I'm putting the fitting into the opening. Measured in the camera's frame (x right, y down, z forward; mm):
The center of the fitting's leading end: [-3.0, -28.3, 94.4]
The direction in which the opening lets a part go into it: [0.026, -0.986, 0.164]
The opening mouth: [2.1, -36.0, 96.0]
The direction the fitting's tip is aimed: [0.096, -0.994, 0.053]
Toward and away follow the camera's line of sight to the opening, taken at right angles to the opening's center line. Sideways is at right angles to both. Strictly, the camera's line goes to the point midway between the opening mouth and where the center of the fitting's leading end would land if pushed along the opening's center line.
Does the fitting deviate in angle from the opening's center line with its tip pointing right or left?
right
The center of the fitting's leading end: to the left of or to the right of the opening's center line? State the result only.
left
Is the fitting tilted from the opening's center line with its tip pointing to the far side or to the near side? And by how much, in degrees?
near side, 6°
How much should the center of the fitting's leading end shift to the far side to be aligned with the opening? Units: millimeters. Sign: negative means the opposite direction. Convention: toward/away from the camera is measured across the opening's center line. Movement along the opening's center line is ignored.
0
